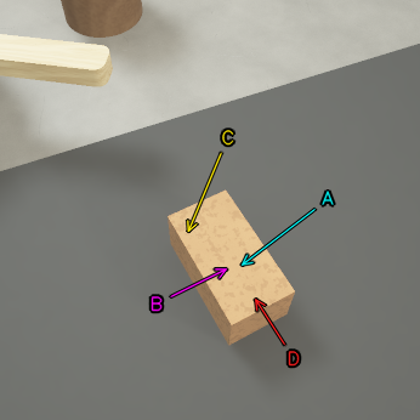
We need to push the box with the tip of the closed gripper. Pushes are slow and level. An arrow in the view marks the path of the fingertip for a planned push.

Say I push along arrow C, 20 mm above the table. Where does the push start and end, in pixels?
From [221, 153] to [188, 231]

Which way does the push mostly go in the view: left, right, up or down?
down

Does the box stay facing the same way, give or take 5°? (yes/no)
no
